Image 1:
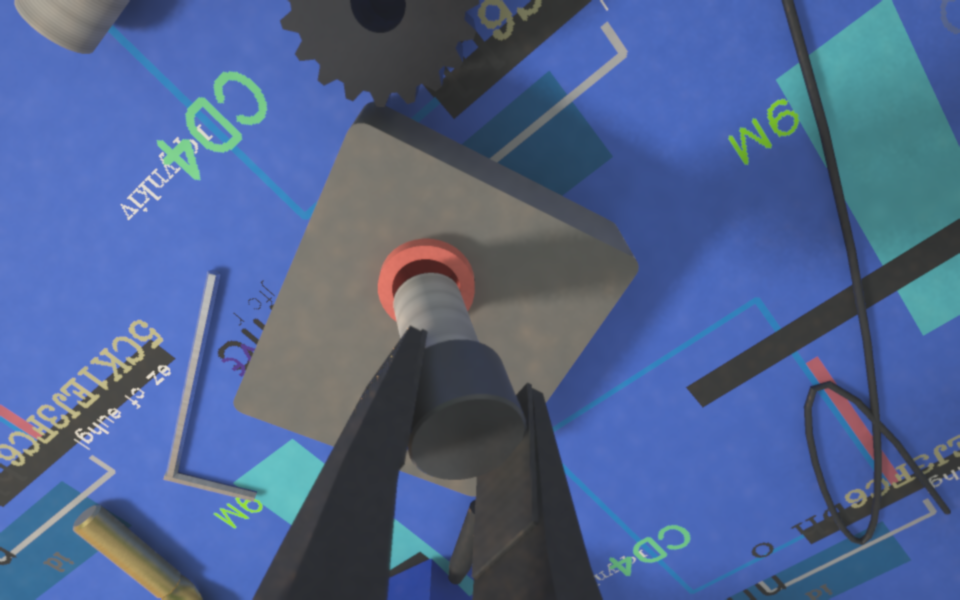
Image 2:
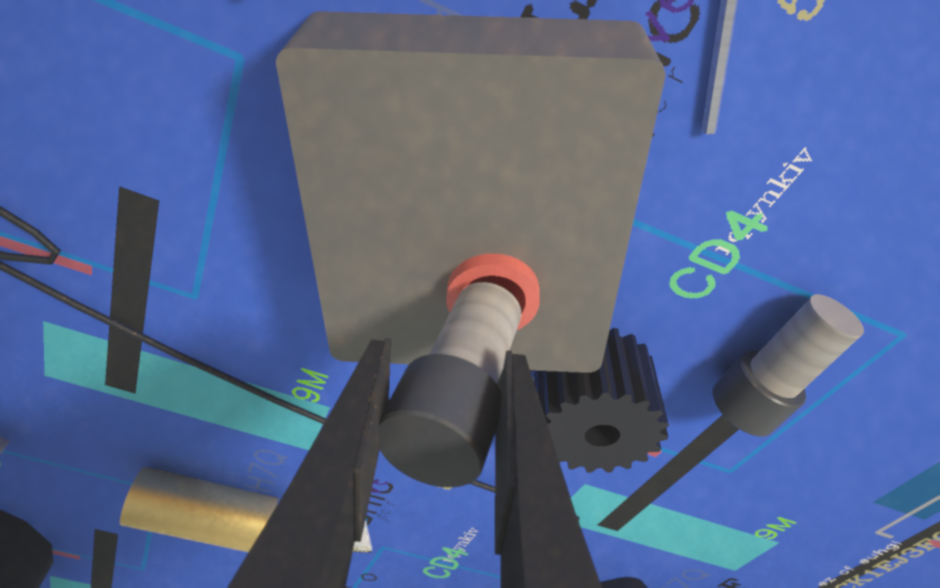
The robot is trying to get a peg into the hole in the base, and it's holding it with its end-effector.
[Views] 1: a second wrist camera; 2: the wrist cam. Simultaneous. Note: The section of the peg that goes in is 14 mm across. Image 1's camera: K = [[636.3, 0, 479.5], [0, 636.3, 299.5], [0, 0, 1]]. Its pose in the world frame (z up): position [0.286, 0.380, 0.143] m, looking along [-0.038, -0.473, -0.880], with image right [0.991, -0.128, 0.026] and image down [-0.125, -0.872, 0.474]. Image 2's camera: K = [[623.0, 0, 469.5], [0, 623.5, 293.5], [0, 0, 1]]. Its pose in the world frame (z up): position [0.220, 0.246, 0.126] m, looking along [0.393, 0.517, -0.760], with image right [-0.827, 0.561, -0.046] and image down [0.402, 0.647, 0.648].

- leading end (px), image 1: (427, 301)
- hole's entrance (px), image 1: (426, 290)
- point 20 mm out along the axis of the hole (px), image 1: (421, 340)
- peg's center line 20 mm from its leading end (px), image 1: (446, 365)
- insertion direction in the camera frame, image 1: [-0.03, -0.47, 0.88]
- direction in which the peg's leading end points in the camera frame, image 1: [-0.23, -0.57, 0.79]
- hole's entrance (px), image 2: (492, 301)
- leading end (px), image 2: (488, 309)
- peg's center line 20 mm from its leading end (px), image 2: (460, 375)
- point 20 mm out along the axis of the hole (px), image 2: (490, 369)
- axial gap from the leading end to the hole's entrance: 3.3 mm
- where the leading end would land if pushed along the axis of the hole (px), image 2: (489, 298)
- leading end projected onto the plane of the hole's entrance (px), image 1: (428, 294)
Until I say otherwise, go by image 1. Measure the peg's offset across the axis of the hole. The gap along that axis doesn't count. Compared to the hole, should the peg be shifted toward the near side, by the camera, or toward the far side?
Toward the near side, 0.9 mm.
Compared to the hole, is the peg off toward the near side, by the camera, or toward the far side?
Toward the far side, 0.9 mm.
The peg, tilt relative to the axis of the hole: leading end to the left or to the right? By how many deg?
13° left
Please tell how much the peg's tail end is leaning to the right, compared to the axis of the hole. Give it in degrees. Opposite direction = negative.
13
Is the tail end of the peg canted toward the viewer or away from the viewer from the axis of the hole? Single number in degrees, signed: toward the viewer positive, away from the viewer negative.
-6
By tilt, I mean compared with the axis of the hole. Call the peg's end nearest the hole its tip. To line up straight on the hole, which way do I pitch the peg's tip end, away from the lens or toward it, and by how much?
Away from the lens, 6°
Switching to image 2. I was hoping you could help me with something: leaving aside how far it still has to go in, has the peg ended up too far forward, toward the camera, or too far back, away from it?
forward
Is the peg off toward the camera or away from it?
toward
